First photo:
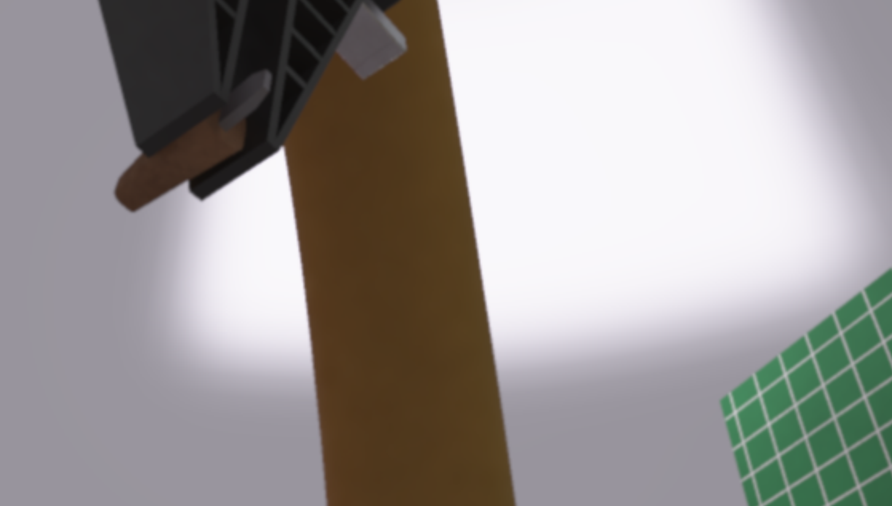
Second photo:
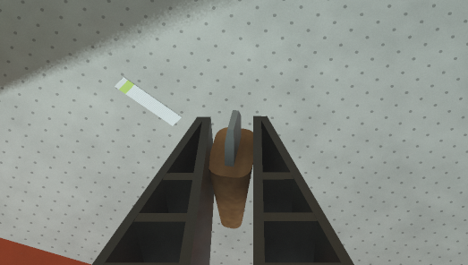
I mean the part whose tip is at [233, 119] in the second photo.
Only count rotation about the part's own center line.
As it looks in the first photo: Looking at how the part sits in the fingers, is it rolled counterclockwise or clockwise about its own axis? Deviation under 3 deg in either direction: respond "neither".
Clockwise

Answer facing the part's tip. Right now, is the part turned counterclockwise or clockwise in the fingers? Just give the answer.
Clockwise

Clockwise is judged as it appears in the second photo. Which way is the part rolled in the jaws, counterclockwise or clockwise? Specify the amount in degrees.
Clockwise, 9 deg

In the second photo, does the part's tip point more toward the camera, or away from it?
Toward

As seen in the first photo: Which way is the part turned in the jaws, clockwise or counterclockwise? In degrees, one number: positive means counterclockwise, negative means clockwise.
-9
